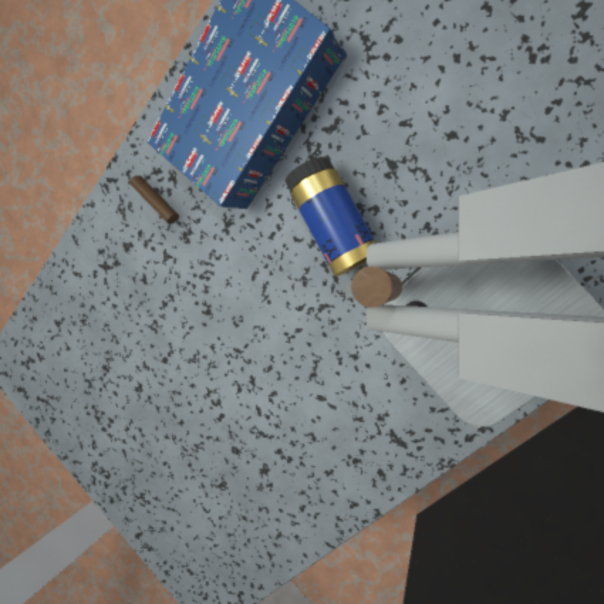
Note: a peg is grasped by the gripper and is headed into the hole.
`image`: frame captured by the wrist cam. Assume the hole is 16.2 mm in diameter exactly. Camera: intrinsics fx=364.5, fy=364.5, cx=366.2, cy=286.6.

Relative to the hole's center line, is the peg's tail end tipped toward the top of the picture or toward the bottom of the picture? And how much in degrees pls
Up, 8.9°
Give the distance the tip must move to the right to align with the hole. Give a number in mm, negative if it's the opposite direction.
15.0
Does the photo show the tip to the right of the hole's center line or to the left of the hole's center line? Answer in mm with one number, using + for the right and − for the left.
-15.0
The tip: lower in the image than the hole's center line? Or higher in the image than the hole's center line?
Higher
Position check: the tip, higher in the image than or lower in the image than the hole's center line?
Higher
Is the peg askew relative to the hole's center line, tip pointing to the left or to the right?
Left
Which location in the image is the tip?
(388, 287)
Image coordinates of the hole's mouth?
(416, 314)
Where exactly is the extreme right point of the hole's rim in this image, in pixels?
(430, 315)
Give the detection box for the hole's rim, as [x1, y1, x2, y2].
[402, 300, 430, 327]
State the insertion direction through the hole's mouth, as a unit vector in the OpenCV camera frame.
[0.25, -0.15, 0.96]
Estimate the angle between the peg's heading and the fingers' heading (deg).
48.2°
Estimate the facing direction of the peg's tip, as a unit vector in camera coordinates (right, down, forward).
[0.16, 0.00, 0.99]
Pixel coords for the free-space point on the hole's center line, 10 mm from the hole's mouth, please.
(414, 318)
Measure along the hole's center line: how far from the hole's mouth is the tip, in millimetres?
Can't tell exactly from nearly end-on: probably 4 to 26 mm. A side view would settle it.
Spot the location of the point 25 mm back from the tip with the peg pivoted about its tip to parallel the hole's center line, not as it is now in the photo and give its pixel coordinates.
(378, 294)
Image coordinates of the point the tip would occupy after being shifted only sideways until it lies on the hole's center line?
(414, 318)
